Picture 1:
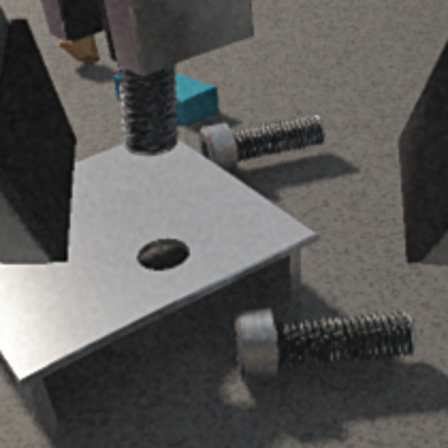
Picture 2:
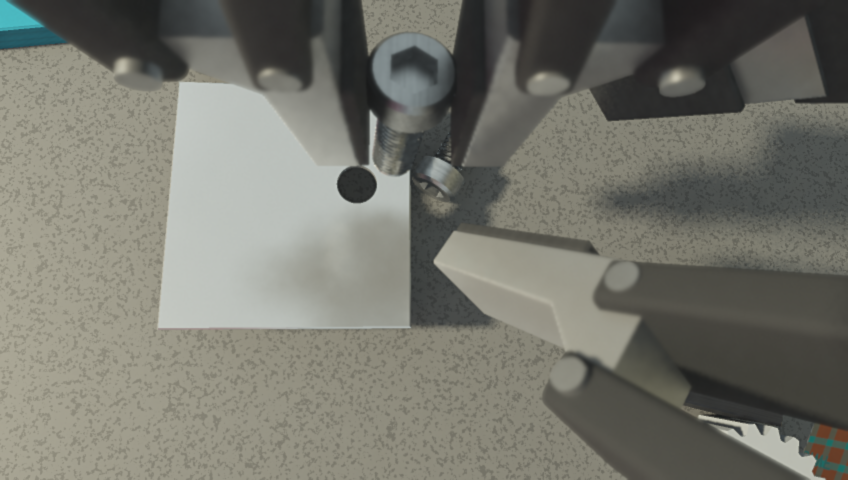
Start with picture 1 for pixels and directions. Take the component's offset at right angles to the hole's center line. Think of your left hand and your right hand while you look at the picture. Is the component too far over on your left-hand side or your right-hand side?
It's too far over on the right-hand side.
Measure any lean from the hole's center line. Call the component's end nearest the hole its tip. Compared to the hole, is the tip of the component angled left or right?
Left.
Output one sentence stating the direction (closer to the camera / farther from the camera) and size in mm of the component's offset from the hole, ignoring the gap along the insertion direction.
The component is 9.8 mm closer to the camera.
